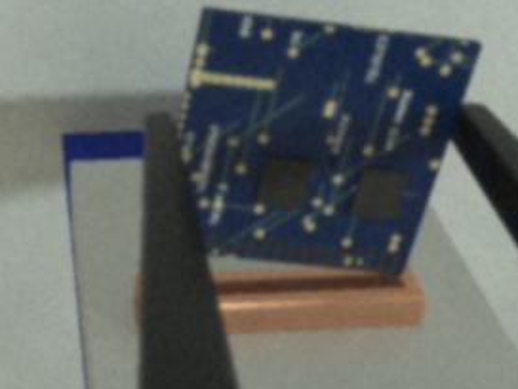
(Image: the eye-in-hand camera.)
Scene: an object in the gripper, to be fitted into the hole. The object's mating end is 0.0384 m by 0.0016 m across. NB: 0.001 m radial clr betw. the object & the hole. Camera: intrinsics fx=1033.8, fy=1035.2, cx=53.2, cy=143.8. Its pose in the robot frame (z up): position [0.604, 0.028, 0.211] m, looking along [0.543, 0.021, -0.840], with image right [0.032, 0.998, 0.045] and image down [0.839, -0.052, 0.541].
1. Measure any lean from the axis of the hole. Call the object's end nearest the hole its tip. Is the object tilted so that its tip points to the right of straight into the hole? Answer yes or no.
no
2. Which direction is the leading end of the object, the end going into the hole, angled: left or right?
left
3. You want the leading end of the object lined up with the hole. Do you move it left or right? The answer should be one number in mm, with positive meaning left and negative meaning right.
-0.5
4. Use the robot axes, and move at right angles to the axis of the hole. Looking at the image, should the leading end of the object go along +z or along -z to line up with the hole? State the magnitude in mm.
7.0 mm -z
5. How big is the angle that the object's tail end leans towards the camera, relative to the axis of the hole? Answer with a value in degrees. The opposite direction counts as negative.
-8
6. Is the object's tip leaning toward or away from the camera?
It's leaning toward the camera.
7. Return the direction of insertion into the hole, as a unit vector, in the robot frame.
[1.00, -0.01, 0.00]
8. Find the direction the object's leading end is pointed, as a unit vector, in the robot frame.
[0.98, -0.17, 0.10]
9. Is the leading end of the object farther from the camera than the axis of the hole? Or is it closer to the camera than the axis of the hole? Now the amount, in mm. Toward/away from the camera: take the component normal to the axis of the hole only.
7.5 mm closer
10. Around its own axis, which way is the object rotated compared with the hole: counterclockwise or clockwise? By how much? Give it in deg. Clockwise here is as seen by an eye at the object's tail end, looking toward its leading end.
1° clockwise
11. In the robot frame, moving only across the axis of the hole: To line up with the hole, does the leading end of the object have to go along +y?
Yes
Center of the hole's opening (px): (278, 285)
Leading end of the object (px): (277, 260)
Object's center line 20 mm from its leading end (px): (311, 141)
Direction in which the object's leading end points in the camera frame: [-0.14, 0.89, 0.44]
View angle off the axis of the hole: 50°
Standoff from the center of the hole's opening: 11.0 mm
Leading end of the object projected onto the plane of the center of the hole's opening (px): (270, 316)
